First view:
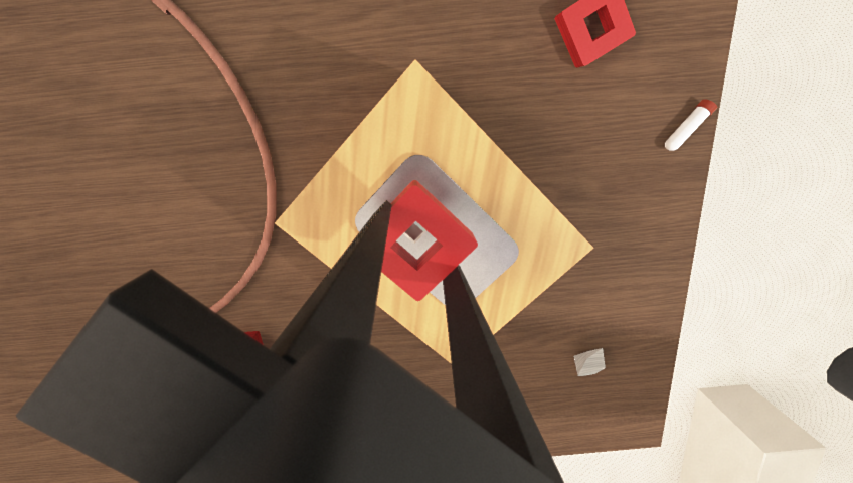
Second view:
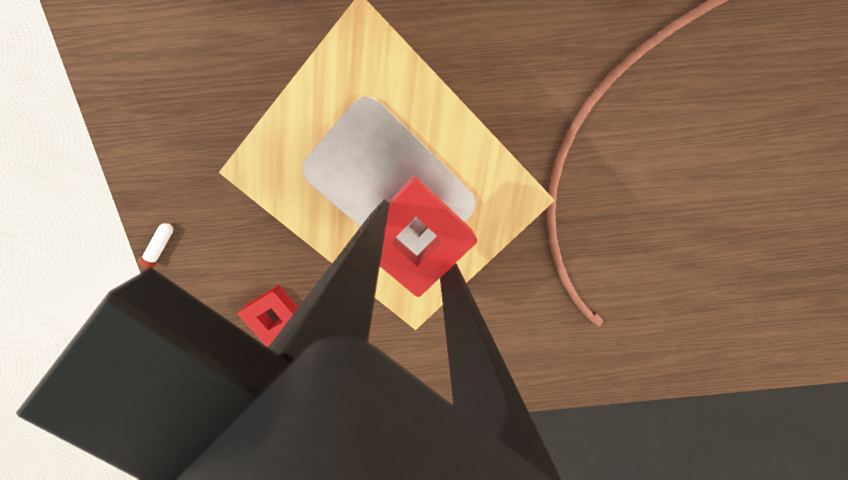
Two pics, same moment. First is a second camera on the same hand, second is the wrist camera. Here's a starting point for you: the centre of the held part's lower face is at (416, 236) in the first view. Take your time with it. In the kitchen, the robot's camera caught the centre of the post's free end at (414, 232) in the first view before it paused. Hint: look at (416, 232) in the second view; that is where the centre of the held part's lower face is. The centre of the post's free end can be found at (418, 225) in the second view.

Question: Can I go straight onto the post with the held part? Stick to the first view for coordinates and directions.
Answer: Yes. It's lined up and straight, so guide it straight on.
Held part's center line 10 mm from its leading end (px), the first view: (416, 243)
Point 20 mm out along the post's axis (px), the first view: (413, 246)
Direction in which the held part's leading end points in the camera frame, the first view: [-0.03, -0.32, 0.95]
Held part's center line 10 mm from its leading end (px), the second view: (416, 240)
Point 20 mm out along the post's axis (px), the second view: (419, 239)
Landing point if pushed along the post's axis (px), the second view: (415, 227)
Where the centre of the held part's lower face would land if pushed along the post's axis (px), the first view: (416, 230)
